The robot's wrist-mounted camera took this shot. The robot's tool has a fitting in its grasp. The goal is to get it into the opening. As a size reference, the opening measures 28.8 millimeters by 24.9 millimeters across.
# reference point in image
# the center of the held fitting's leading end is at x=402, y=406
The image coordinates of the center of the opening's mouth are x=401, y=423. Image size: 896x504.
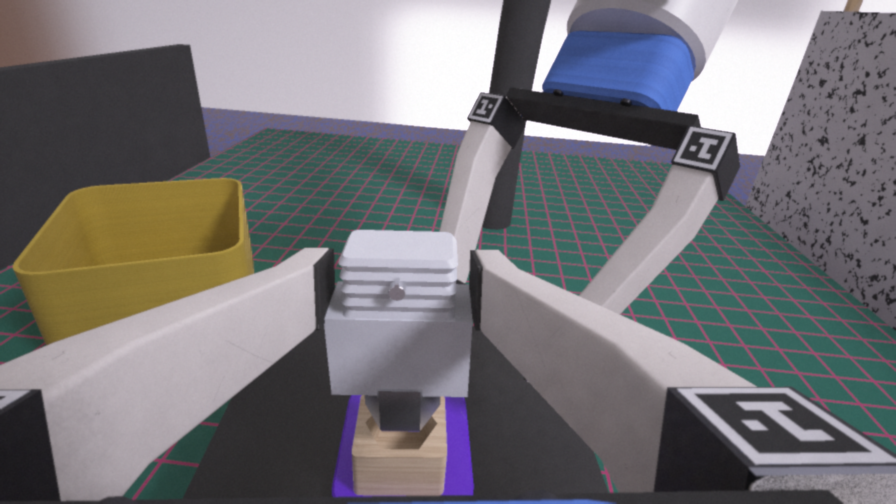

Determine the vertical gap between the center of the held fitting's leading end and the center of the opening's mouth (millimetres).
14.3 mm
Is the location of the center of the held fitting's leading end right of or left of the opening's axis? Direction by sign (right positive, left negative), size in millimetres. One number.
0.4
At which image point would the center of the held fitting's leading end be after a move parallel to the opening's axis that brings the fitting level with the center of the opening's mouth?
x=402, y=433
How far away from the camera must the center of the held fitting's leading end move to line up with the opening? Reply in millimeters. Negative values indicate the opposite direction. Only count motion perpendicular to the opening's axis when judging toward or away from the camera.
5.1
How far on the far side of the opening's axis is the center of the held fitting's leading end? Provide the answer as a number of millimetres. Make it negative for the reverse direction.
-5.1
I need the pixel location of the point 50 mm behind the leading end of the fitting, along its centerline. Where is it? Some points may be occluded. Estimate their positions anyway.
x=401, y=294
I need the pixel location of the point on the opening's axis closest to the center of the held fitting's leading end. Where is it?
x=402, y=396
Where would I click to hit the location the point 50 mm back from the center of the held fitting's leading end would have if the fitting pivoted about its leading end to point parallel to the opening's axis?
x=405, y=295
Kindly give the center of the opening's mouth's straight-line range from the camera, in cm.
20.1 cm
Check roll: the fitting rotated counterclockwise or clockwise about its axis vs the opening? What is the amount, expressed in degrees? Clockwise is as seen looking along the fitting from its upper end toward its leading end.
Clockwise, 2°
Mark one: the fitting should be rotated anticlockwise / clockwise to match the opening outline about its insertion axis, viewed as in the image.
anticlockwise
